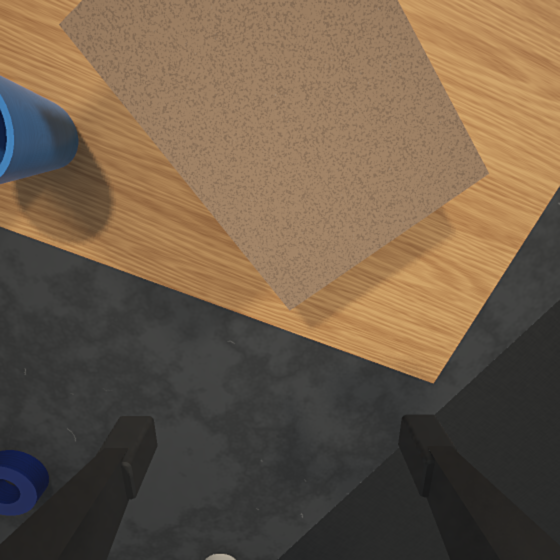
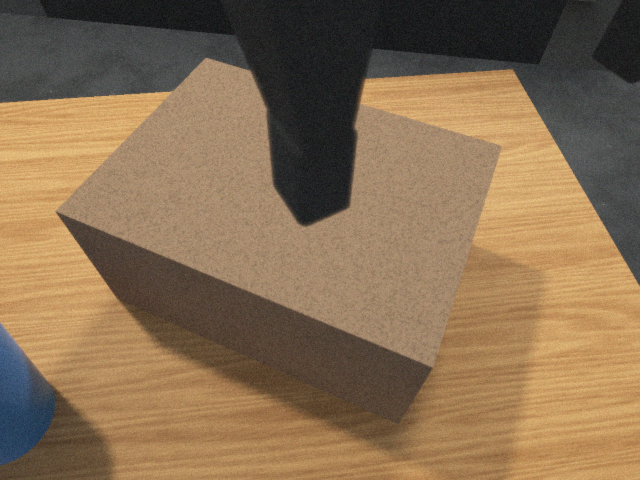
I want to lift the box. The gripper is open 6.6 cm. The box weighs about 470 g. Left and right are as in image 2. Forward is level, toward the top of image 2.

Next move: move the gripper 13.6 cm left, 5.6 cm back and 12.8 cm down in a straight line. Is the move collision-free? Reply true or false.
true
